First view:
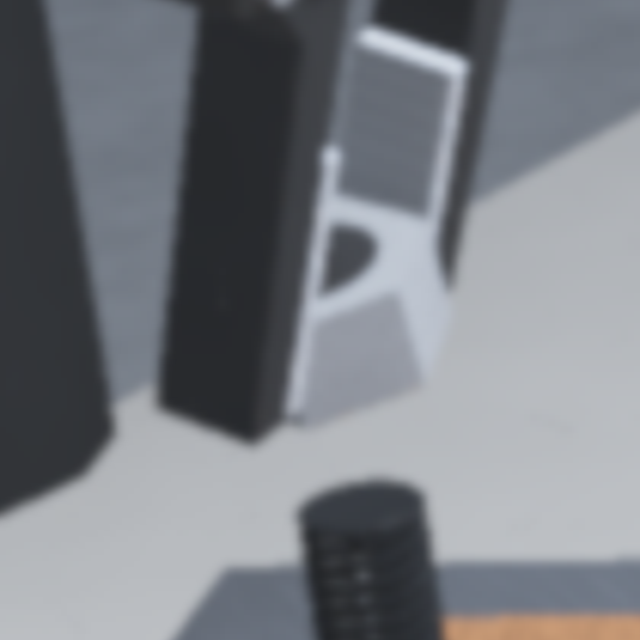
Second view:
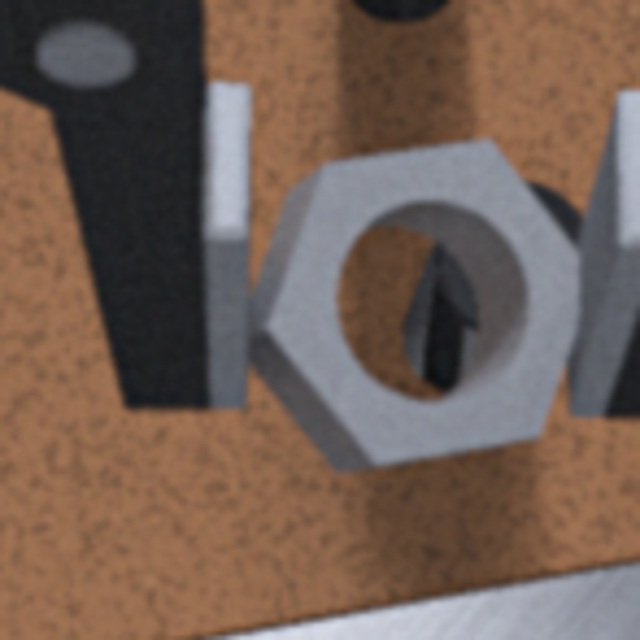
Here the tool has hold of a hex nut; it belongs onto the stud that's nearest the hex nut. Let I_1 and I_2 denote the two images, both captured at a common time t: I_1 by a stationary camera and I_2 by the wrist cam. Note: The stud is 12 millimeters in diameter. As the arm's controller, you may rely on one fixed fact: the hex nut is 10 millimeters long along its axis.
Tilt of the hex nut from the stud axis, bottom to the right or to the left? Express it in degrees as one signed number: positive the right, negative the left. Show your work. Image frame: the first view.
Bottom at (336, 360)
10 mm back along its center line: (308, 265)
If it were straight, that would be at (320, 253)
The difference has a component of 13.7 px to the left
At about 11.47 px/mm, that's 13.7 / 11.47 = 1.2 mm
Its top leans asin(1.2 / 10) = 7° that way, so its bottom points to the right
Answer: 7
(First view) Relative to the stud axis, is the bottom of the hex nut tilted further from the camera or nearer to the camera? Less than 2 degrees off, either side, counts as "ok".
Further
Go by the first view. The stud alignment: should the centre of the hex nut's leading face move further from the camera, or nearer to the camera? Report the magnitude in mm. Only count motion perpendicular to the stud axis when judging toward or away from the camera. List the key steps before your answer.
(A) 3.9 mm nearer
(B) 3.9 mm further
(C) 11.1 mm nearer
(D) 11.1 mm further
Bottom at (336, 360), stud at (359, 503)
Gap along the axis ≈ 9.4 mm
Pushed straight on, it lands at (351, 458)
Its miss has a component of 46.1 px further from the camera
Scale that way ≈ 4.14 px/mm
Offset = 46.1 / 4.14 = 11.1 mm
Answer: C
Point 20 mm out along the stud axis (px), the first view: (327, 287)
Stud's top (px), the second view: (516, 259)
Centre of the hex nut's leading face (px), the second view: (389, 321)
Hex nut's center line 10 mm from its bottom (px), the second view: (432, 302)
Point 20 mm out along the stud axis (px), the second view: (549, 209)
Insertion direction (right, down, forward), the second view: [0.01, -0.03, 1.00]
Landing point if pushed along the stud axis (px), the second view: (382, 338)
